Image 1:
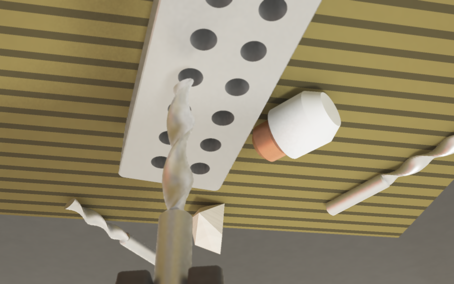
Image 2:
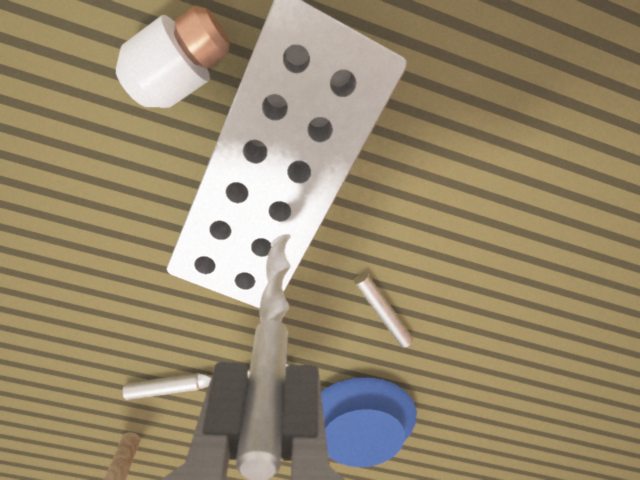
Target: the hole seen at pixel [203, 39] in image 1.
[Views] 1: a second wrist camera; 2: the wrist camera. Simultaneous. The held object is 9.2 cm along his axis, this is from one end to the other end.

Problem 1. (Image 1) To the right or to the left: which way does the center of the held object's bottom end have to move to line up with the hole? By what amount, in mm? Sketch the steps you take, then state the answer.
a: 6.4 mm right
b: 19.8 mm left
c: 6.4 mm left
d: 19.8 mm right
Leading end at (183, 85), hole at (203, 39)
Gap along the axis ≈ 10.9 mm
Pushed straight in, it lands at (184, 63)
Its miss has a component of 19.0 px to the left
Scale that way ≈ 2.96 px/mm
Offset = 19.0 / 2.96 = 6.4 mm
Answer: a

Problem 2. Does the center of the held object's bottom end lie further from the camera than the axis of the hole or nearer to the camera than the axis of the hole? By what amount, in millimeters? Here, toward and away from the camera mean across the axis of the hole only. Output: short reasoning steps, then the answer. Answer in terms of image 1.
Image 1: leading end at (183, 85), hole at (203, 39)
Image 2: leading end at (281, 239), hole at (261, 247)
Let g be the gap along the axis, d the offset away from image 1's camera, and s the offset to the right in image 1
s ≈ -6.4 mm
In image 1 it looks 15.0 mm out along the axis: 0.62 g + 0.78 d + 0.03 s = 15.0
In image 2 it looks -4.1 mm out along the axis: 0.48 g - 0.88 d - 0.01 s = -4.1
Solving: g = 11.0 mm, d = 10.7 mm
Answer: Further, 10.7 mm

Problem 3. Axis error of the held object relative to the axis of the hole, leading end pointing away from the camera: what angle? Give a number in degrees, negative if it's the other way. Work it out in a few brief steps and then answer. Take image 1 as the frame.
Leading end at (183, 85)
50 mm back along its center line: (176, 213)
If it were straight, that would be at (177, 217)
The difference has a component of 3.9 px nearer to the camera
At about 1.94 px/mm, that's 3.9 / 1.94 = 2.0 mm
Its rear end leans asin(2.0 / 50) = 2° that way, so its leading end points further from the camera
Answer: 2
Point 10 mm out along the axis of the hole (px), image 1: (203, 60)
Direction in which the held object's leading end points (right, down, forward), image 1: [-0.03, -0.75, 0.66]
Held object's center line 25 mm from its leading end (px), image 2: (277, 277)
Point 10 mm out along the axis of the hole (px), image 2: (259, 259)
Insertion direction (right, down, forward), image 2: [-0.03, -0.46, 0.89]
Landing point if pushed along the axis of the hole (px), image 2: (282, 227)

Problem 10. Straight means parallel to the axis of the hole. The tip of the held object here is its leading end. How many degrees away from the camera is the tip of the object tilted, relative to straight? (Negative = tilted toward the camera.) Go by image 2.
-2°

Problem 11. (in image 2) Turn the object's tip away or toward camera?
away
